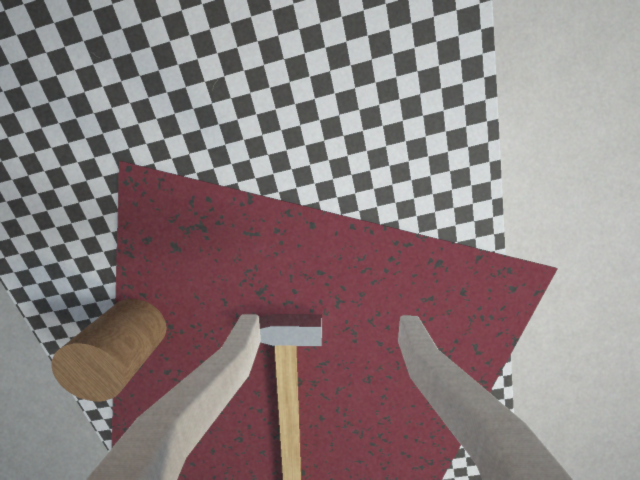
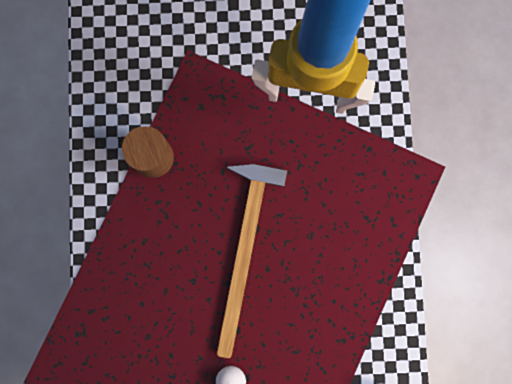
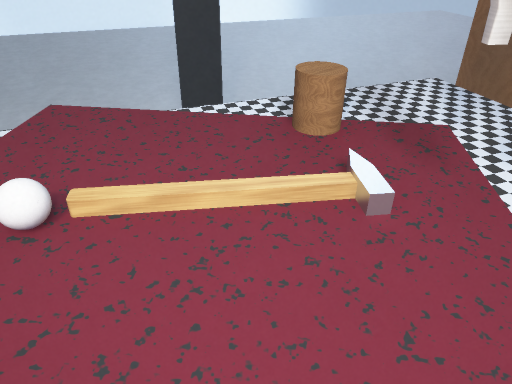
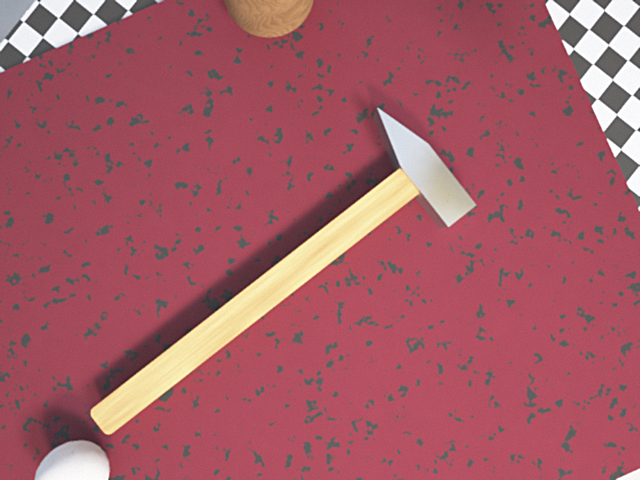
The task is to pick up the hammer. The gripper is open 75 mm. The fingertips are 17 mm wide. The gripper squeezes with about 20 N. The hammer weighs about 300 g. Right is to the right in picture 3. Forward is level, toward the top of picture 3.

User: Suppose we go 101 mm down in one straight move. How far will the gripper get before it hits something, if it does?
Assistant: All the way
